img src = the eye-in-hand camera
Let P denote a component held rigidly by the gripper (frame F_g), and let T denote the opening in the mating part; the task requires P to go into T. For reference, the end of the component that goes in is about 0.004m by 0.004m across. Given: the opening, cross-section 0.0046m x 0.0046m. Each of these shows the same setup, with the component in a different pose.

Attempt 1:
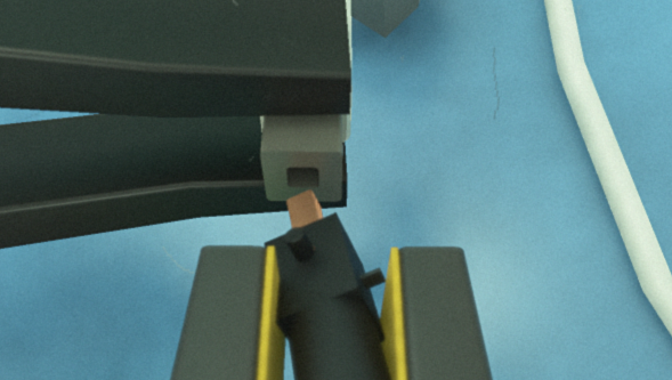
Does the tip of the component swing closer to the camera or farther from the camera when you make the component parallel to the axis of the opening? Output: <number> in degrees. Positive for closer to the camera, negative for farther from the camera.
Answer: +18.1

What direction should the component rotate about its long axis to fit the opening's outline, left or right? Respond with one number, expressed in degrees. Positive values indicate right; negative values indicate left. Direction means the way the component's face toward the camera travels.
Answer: +20.4

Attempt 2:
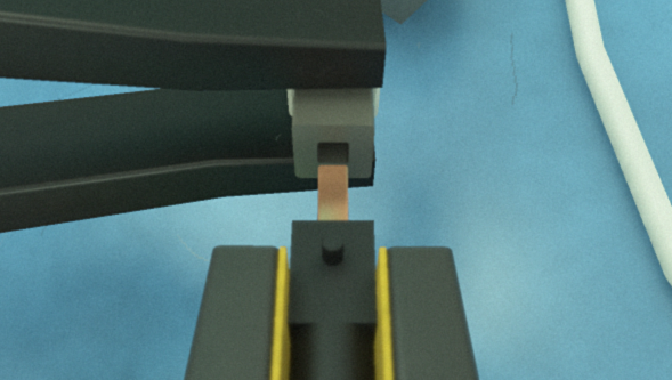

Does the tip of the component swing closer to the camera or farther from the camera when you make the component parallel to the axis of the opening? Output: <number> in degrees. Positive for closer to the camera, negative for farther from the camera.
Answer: 0.0

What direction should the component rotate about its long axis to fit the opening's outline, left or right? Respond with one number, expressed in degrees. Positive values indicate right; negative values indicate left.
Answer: 0.0

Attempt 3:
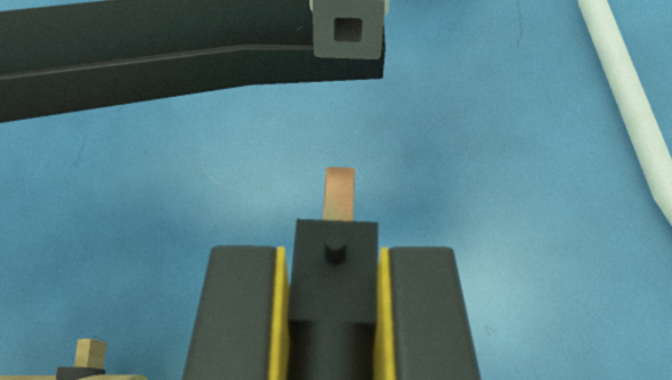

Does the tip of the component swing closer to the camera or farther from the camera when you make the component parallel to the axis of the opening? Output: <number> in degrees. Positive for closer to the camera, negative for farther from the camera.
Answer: 0.0

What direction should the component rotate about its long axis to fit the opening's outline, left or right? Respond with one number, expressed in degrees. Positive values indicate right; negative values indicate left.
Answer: 0.0

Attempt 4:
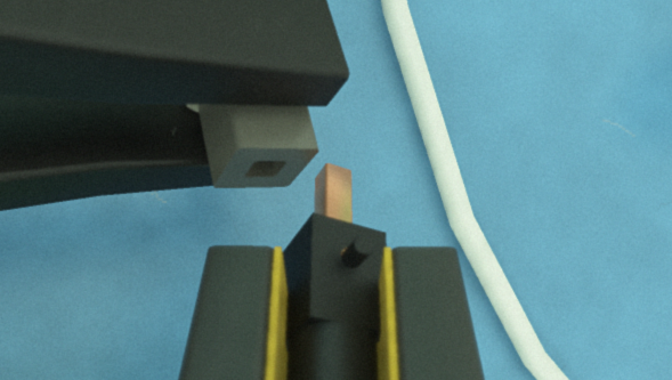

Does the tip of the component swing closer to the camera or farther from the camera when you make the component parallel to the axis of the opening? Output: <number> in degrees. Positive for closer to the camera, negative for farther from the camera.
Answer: +16.7

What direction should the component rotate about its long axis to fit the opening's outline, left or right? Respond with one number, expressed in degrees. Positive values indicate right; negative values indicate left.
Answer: -0.3

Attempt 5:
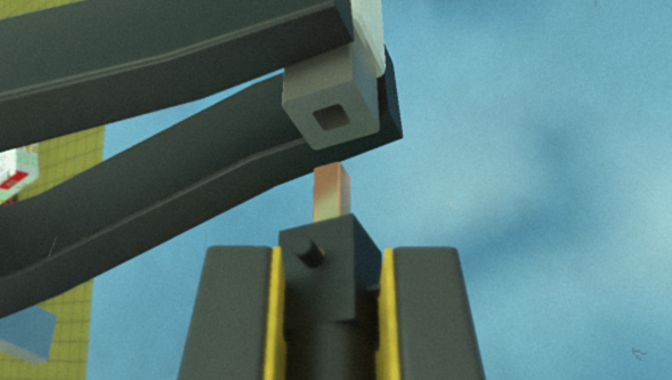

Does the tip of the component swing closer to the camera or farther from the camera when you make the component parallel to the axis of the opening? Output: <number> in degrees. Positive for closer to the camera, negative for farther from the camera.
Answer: 0.0

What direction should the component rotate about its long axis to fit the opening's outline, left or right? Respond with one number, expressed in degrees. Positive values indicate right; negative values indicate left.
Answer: 0.0

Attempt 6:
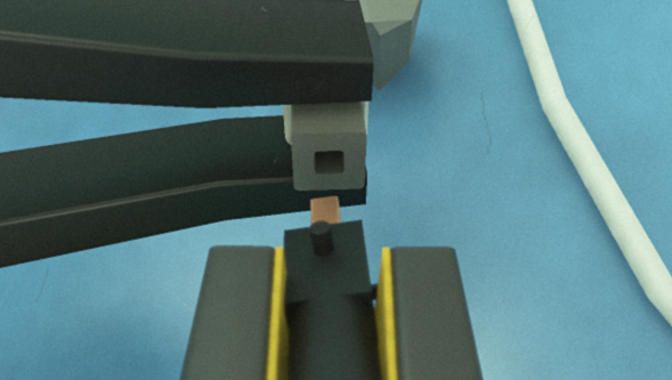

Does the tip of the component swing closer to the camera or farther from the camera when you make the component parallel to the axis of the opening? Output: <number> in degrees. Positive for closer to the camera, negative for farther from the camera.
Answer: +10.7

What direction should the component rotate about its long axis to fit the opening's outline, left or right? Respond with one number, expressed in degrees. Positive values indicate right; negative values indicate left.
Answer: +7.4

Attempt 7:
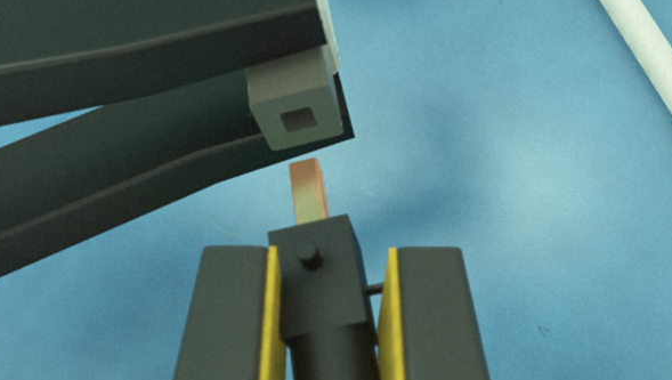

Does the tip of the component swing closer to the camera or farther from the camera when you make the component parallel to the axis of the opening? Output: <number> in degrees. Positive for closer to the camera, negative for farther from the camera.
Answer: -0.1

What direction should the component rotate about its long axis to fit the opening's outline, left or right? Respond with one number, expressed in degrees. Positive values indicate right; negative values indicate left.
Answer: 0.0
